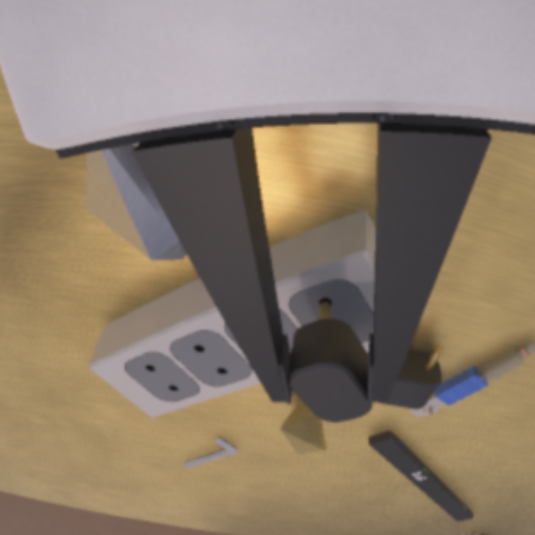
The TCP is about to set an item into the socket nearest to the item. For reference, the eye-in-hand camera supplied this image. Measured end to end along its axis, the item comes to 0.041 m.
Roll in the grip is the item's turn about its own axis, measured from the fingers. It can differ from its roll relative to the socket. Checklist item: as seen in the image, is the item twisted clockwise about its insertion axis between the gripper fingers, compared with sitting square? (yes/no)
No

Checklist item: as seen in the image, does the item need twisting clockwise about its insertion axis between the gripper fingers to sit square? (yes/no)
Yes

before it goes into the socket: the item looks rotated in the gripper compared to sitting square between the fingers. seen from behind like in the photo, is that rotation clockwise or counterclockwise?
counterclockwise
